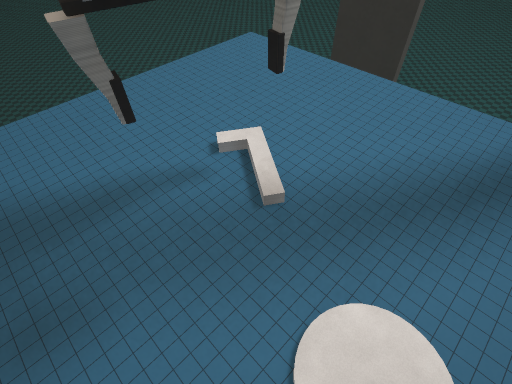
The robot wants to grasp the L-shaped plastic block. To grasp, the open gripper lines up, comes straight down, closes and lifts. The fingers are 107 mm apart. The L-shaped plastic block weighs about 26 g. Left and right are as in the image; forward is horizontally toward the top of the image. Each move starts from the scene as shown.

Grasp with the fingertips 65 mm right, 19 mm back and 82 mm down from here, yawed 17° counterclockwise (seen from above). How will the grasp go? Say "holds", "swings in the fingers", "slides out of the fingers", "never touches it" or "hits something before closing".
slides out of the fingers

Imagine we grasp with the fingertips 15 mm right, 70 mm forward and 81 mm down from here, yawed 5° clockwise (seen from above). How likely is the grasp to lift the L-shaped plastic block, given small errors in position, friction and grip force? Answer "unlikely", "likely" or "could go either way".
unlikely

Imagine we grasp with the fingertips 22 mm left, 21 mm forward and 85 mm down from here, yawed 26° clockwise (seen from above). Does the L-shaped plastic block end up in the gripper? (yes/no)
no

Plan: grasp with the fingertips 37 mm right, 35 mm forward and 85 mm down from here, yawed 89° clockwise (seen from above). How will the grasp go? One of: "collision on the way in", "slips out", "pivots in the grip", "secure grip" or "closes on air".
slips out

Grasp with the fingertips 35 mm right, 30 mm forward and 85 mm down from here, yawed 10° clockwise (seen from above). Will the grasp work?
Yes

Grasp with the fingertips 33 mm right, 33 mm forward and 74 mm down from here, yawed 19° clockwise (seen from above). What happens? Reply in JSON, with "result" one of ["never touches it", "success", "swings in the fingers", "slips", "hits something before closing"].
{"result": "never touches it"}
